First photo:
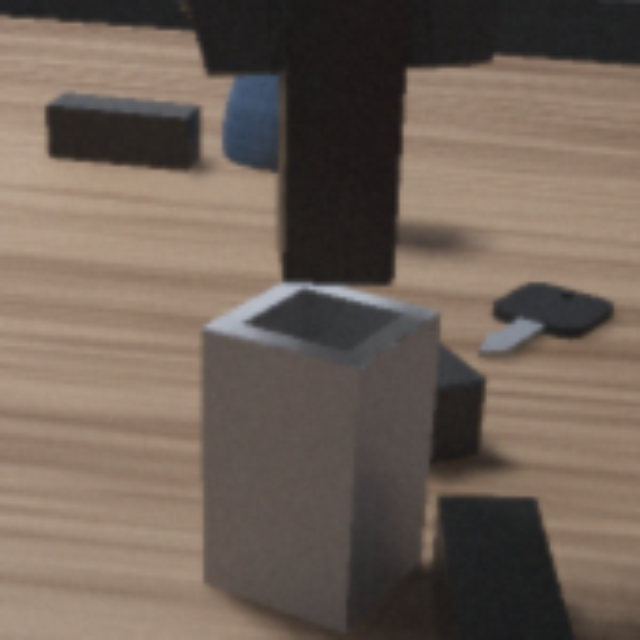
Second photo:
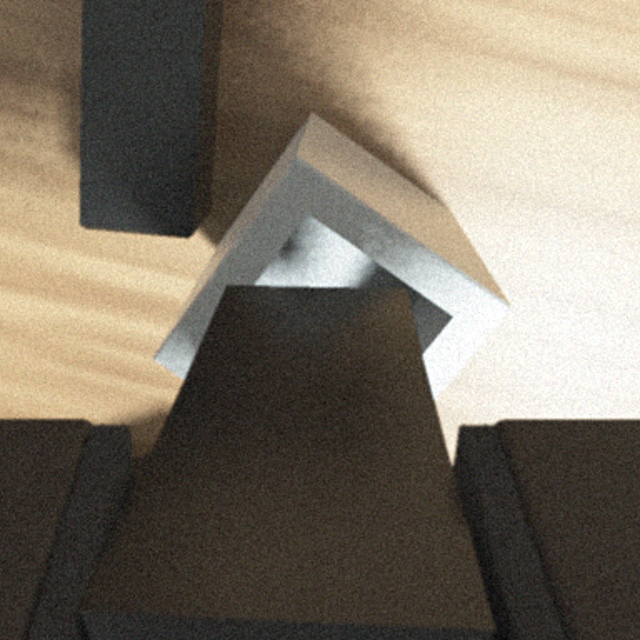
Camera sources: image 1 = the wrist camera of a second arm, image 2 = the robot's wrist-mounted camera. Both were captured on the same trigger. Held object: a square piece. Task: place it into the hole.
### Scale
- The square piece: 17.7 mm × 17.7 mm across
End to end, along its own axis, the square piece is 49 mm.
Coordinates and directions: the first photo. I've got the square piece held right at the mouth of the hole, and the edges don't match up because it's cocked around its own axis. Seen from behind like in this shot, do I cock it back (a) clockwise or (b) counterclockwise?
a

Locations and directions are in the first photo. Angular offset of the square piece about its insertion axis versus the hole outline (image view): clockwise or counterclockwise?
counterclockwise

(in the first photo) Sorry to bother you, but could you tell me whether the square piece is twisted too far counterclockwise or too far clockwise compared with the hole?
Counterclockwise

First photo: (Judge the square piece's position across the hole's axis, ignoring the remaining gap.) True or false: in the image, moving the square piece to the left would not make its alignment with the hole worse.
True

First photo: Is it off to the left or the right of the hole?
right
